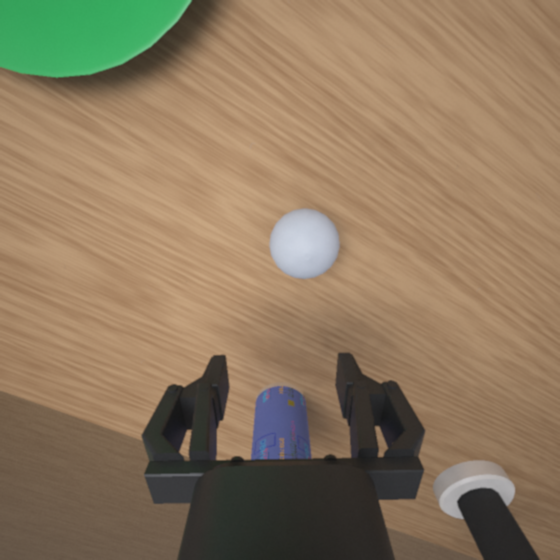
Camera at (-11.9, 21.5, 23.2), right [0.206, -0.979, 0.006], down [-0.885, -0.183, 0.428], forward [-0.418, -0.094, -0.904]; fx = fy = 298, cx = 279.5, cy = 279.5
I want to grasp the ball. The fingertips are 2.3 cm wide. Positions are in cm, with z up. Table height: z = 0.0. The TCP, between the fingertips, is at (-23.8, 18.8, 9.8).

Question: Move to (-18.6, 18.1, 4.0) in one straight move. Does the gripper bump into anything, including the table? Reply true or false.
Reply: false

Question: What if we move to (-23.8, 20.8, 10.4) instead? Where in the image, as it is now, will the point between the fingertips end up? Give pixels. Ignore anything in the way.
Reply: (246, 371)

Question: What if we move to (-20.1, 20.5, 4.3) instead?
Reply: (268, 270)

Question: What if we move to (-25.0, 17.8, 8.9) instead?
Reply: (293, 376)

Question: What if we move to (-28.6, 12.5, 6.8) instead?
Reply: (348, 403)
